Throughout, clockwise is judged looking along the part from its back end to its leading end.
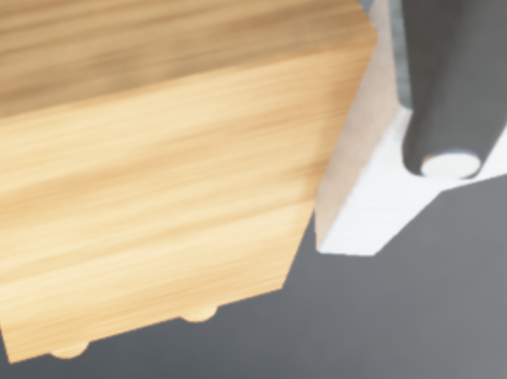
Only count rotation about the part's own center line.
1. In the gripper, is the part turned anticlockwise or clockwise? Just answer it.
Anticlockwise
